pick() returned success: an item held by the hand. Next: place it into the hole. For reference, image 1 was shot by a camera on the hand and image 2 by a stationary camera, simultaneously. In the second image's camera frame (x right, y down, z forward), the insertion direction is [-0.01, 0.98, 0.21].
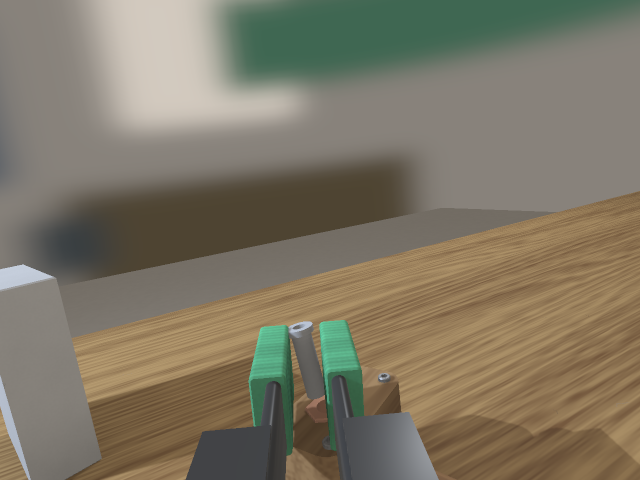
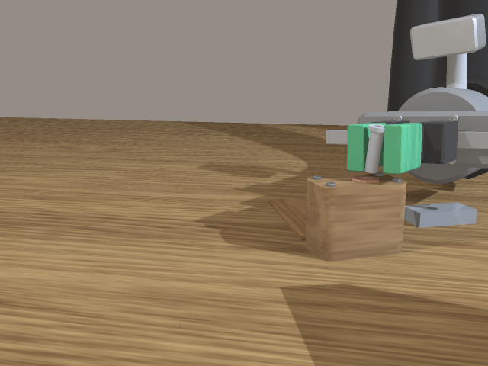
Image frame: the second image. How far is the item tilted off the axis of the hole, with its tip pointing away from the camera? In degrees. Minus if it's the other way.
7
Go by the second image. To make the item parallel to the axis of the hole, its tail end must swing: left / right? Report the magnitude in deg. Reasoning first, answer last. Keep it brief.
Tip at (371, 171)
20 mm back along its center line: (376, 132)
If it were straight, that would be at (373, 131)
The difference has a component of 3.5 px right
At about 2.08 px/mm, that's 3.5 / 2.08 = 1.7 mm
Its tail end leans asin(1.7 / 20) = 5° that way, so its tip points left
=> 5° left
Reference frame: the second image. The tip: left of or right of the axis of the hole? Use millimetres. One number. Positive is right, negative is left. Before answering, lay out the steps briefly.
Tip at (371, 171), hole at (365, 178)
Gap along the axis ≈ 4.3 mm
Pushed straight in, it lands at (370, 179)
Its miss has a component of 5.1 px right
Scale that way ≈ 2.01 px/mm
Offset = 5.1 / 2.01 = 2.5 mm
=> 2.5
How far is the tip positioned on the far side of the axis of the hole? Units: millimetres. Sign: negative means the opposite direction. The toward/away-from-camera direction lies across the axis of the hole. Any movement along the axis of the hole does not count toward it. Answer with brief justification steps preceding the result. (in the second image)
The second image: tip at (371, 171), hole at (365, 178)
The first image: tip at (316, 393), hole at (328, 405)
Let g be the gap along the axis, d the offset away from the second image's camera, and s the offset to the right in the second image
s ≈ 2.5 mm
In the second image it looks 3.8 mm out along the axis: 0.98 g + 0.2 d = 3.8
In the first image it looks 4.1 mm out along the axis: 0.84 g - 0.51 d - 0.21 s = 4.1
Solving: g = 4.3 mm, d = -2.0 mm
=> -2.0
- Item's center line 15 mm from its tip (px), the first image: (305, 350)
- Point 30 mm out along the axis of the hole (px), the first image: (316, 319)
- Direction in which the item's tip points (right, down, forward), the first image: [0.25, 0.96, 0.10]
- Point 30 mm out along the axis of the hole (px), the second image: (368, 119)
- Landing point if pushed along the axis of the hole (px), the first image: (318, 405)
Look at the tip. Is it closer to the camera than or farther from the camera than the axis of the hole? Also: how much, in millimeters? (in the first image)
1.0 mm farther
